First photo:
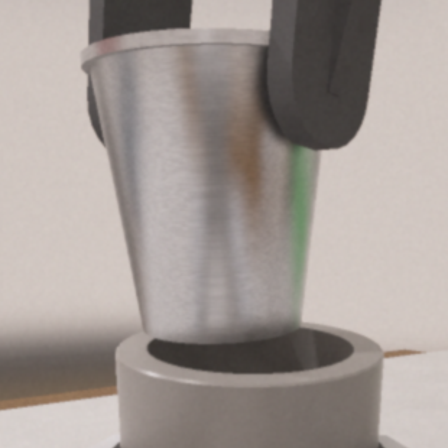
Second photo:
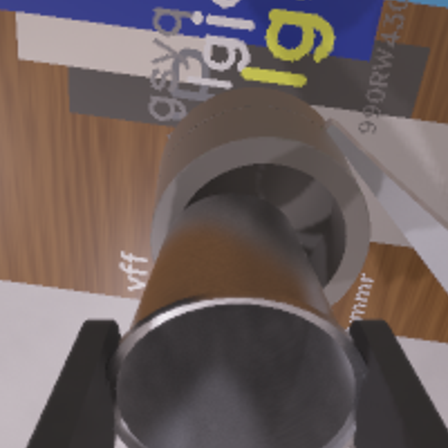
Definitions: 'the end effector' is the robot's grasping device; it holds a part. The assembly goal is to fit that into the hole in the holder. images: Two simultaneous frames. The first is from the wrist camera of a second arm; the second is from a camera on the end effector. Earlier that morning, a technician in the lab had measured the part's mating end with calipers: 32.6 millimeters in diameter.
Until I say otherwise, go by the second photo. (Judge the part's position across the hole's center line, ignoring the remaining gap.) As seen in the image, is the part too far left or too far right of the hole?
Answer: Too far left
